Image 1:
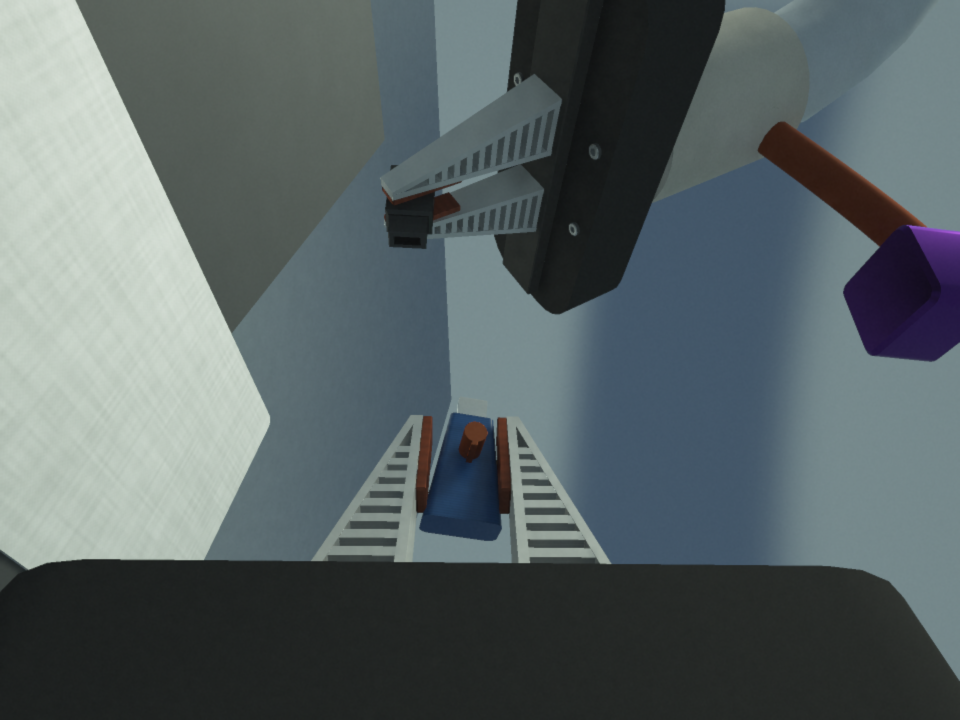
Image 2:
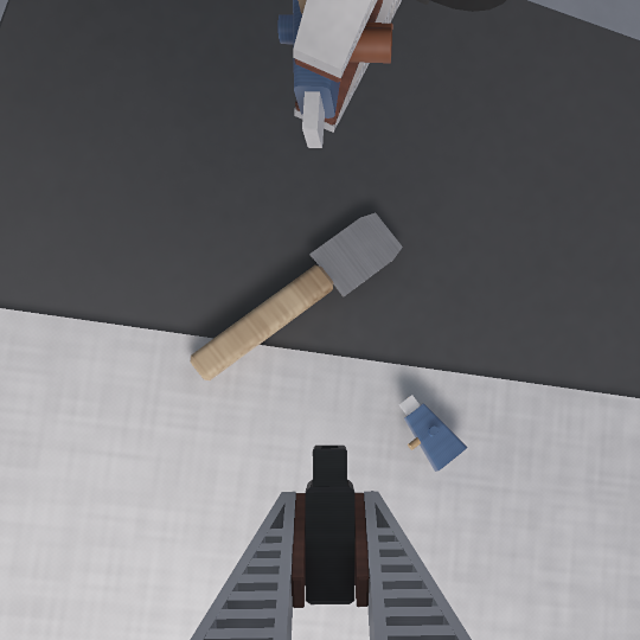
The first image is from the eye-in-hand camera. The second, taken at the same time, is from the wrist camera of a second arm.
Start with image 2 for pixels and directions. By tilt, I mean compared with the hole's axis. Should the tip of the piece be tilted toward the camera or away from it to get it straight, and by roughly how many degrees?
Away from the camera, 4°
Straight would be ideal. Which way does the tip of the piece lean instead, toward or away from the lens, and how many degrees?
Toward the lens, 4°
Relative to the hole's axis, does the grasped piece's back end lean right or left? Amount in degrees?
Right, 4°
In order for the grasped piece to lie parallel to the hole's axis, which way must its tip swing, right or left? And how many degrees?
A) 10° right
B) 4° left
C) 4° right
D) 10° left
C
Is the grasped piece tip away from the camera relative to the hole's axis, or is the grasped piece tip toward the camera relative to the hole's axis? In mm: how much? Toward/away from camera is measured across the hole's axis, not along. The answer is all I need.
Toward, 21.3 mm
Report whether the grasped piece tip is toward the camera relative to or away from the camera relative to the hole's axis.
Toward
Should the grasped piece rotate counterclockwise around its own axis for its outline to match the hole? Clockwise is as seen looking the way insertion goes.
Yes
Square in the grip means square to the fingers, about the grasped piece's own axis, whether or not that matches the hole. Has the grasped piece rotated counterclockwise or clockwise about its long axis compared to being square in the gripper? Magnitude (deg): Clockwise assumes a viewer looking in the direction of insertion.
Clockwise, 9°
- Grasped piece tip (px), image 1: (472, 401)
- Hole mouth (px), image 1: (407, 241)
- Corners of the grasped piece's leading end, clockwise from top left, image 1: (459, 396), (487, 400), (485, 406), (458, 401)
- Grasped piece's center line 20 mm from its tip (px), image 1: (466, 467)
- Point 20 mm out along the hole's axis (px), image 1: (402, 289)
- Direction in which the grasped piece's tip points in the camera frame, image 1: [0.07, -0.77, 0.63]
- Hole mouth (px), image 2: (329, 446)
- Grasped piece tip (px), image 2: (312, 139)
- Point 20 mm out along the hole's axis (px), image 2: (329, 350)
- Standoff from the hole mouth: 55.8 mm
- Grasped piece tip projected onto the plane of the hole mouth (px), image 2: (313, 455)
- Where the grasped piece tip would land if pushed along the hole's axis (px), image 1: (474, 251)
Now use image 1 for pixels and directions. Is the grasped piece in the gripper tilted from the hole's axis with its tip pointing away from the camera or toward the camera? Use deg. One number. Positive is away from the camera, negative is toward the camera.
4
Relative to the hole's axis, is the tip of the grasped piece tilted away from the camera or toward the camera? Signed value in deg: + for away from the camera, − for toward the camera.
4
